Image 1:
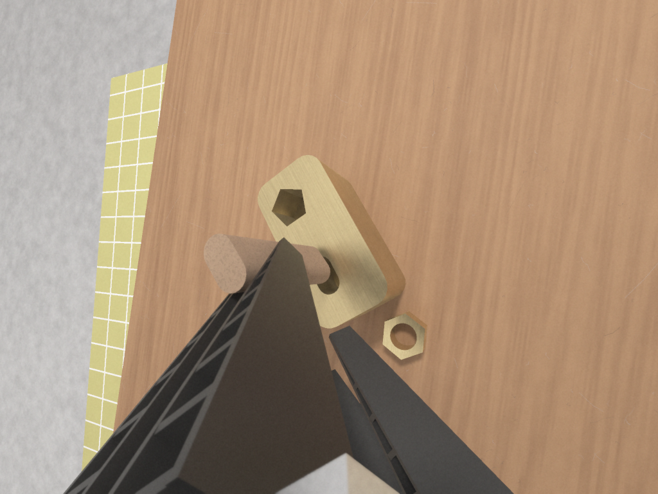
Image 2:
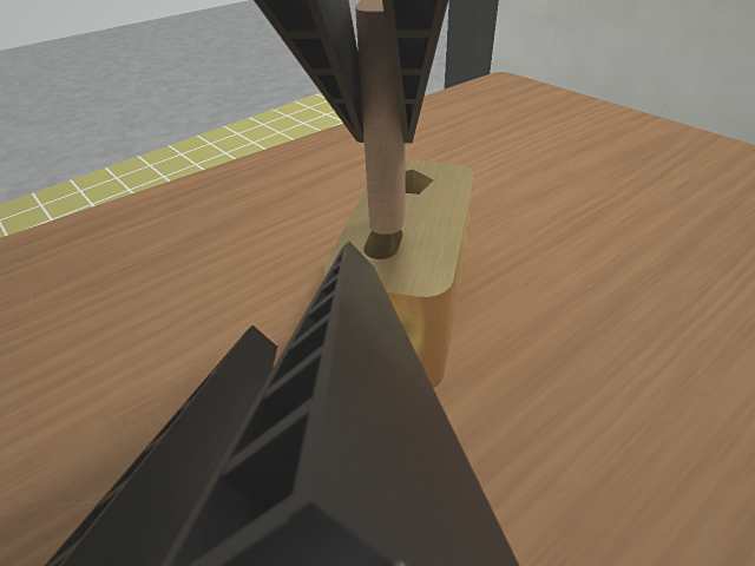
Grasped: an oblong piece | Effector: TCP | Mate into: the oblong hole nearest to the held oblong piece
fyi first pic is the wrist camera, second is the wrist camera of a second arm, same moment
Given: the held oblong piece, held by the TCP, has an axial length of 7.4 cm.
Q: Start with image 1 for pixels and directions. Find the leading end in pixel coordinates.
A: (314, 264)

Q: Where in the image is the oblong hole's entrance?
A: (324, 275)

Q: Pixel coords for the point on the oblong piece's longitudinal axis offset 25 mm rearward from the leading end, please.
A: (292, 264)

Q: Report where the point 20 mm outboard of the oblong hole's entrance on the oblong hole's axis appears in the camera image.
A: (309, 276)

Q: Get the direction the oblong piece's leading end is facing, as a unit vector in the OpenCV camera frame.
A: [0.39, 0.06, 0.92]

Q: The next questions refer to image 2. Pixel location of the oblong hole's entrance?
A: (383, 241)

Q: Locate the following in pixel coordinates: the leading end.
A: (387, 217)

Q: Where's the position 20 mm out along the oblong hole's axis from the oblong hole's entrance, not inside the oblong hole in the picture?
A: (381, 198)

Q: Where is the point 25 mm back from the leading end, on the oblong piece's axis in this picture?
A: (385, 159)

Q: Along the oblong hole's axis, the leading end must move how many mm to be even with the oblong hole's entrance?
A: 7.0 mm

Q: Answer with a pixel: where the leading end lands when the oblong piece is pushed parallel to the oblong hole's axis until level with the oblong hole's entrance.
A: (388, 231)

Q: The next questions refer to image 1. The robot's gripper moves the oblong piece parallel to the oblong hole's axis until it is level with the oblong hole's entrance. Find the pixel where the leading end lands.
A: (319, 264)

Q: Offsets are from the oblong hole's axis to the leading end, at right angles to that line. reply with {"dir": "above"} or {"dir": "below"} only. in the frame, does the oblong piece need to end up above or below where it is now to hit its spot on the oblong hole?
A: {"dir": "below"}

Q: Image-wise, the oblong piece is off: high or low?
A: High

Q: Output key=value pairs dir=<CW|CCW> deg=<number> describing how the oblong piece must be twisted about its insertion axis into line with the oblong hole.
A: dir=CW deg=7

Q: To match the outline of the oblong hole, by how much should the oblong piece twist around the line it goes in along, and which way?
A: Clockwise, 7°.

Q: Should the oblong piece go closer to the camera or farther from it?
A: Closer

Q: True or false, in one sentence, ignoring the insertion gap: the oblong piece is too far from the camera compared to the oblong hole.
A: True, it is too far from the camera.
